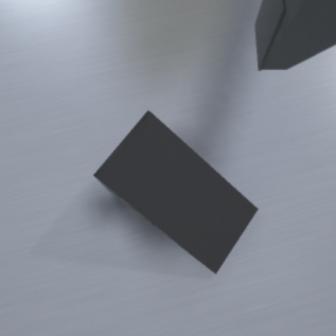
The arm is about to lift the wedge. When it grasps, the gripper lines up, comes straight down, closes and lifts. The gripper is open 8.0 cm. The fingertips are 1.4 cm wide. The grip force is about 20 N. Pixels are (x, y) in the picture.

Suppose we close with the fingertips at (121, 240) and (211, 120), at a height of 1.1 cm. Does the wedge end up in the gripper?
Yes
